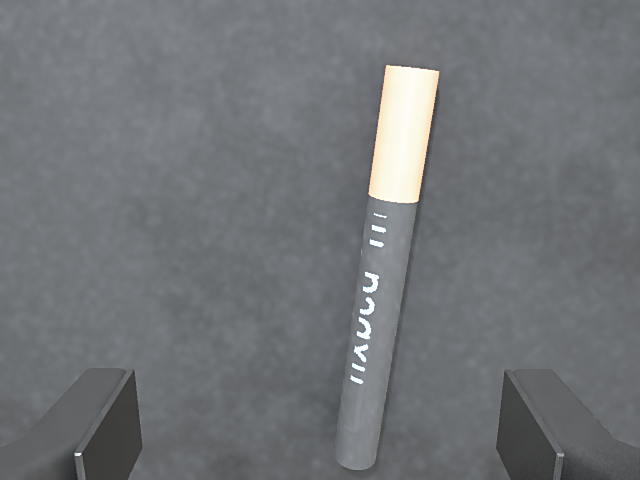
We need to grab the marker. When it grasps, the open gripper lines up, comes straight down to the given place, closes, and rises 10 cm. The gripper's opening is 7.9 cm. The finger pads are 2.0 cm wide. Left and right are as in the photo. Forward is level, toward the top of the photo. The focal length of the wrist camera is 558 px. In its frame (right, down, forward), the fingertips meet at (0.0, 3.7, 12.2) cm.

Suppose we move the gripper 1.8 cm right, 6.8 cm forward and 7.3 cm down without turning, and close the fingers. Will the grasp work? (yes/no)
yes

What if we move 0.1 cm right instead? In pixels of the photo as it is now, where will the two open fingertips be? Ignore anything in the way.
(145, 408) and (506, 409)

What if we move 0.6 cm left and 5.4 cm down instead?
(174, 308) and (428, 308)
